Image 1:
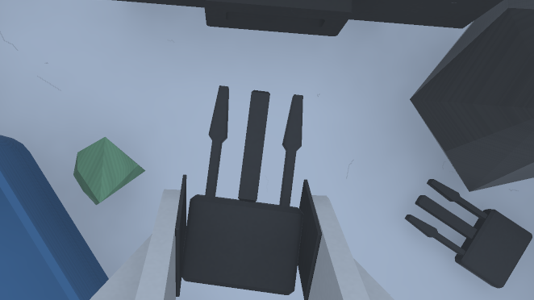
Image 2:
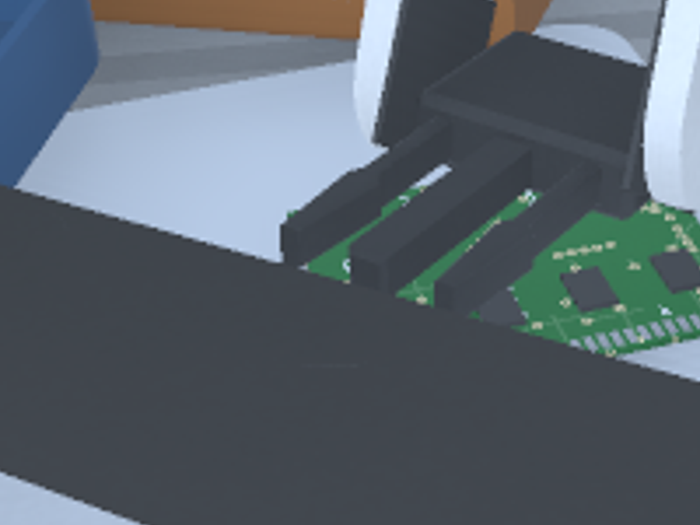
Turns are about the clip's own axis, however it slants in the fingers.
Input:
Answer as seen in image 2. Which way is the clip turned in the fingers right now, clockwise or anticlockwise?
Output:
Clockwise
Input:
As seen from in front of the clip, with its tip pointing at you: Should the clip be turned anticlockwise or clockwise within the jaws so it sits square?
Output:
Anticlockwise
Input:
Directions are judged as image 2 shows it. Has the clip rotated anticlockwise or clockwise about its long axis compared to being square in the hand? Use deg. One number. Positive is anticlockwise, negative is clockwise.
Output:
-5
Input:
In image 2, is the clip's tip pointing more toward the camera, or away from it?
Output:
Toward
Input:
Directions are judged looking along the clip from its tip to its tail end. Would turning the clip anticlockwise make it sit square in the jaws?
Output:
Yes
